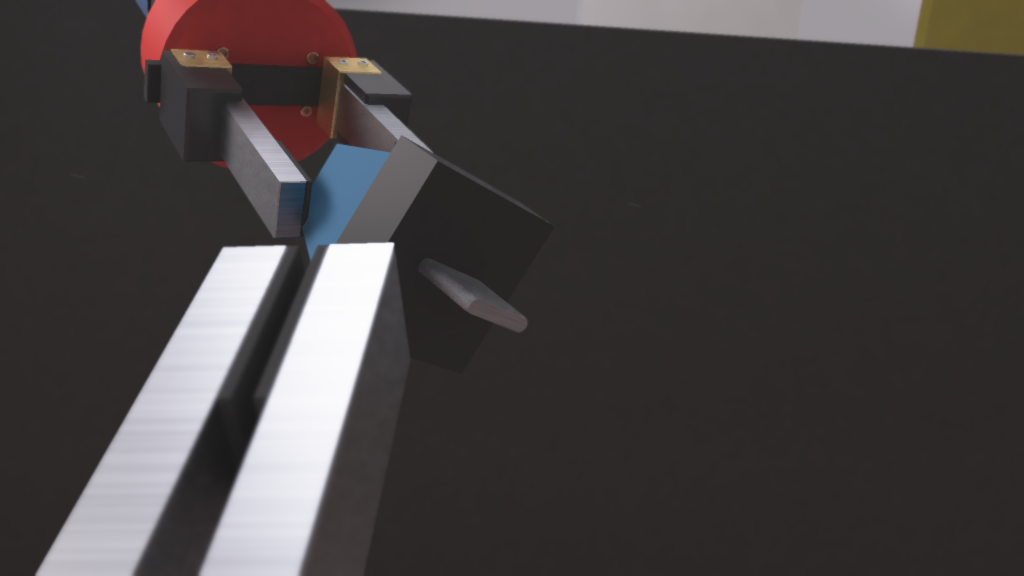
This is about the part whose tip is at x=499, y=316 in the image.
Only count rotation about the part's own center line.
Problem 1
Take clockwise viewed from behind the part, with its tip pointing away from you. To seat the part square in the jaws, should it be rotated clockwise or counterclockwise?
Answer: Clockwise
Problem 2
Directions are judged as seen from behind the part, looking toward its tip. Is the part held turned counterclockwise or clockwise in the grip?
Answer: Counterclockwise
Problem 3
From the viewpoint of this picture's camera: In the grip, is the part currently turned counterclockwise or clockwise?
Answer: Clockwise
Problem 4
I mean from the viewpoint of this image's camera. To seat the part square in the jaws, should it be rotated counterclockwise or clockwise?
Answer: Counterclockwise
